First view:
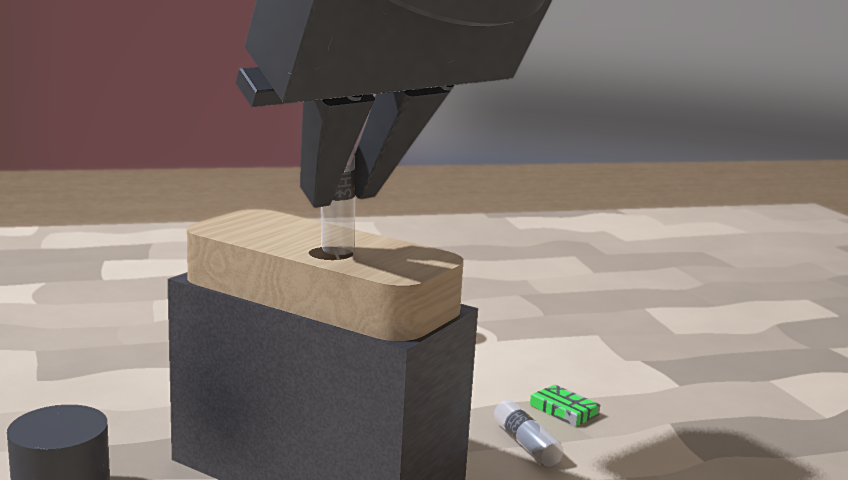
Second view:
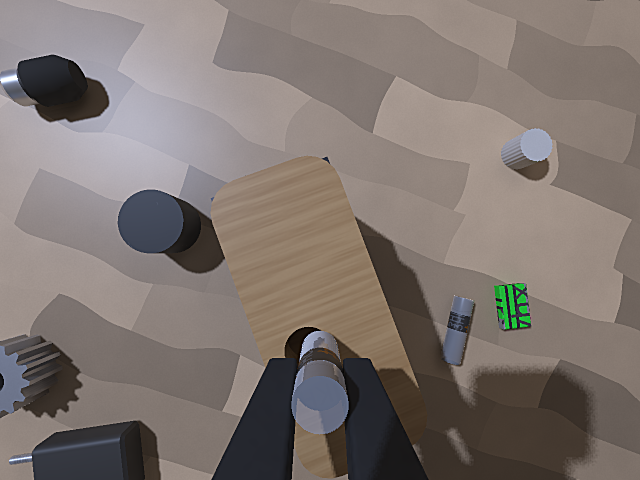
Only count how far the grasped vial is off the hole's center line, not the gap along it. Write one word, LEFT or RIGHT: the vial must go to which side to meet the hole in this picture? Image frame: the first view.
LEFT
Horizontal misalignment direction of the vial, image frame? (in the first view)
right
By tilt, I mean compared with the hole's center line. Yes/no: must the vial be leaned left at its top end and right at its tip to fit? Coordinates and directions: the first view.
no
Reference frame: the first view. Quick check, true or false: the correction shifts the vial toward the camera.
True
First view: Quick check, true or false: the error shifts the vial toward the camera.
False
